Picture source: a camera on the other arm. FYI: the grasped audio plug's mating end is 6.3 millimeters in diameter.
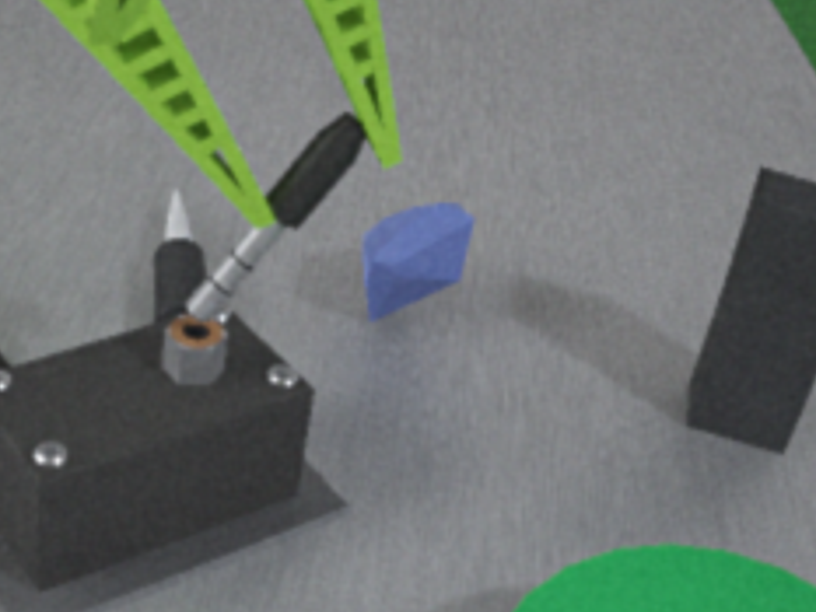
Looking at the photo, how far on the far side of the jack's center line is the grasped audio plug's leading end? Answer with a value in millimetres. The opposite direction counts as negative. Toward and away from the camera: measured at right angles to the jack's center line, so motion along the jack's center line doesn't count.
-1.1
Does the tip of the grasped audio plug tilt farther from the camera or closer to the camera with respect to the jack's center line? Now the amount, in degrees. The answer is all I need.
Closer, 8.0 deg
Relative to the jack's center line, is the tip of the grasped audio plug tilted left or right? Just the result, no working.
Left
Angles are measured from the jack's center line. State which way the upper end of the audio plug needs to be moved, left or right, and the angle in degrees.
Left, 32.7 degrees
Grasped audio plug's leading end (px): [195, 314]
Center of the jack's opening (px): [196, 331]
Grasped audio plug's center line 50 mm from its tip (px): [340, 142]
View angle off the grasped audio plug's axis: 67.6 deg
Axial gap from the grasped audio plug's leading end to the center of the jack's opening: 5.3 mm
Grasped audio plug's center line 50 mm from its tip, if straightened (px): [210, 107]
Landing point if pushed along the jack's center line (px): [194, 334]
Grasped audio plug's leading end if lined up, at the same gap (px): [197, 311]
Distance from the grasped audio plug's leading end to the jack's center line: 1.2 mm
